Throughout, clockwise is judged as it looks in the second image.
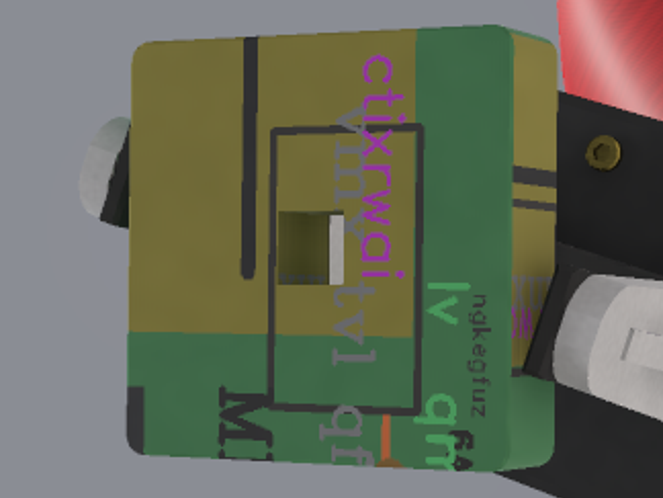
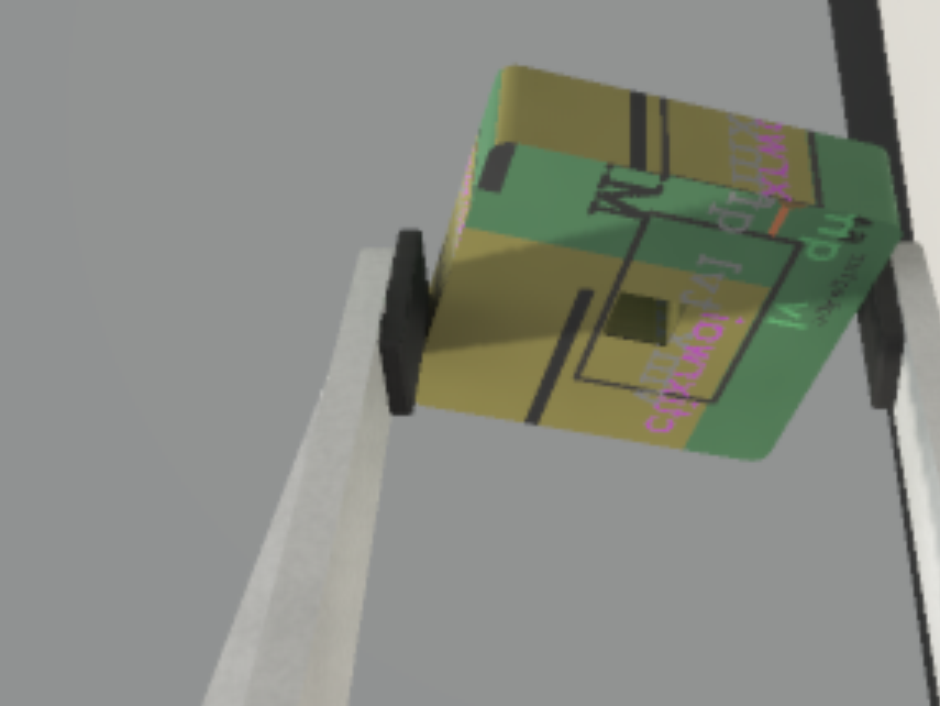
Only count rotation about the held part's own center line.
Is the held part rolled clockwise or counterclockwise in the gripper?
Clockwise

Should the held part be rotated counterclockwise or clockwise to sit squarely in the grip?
Counterclockwise
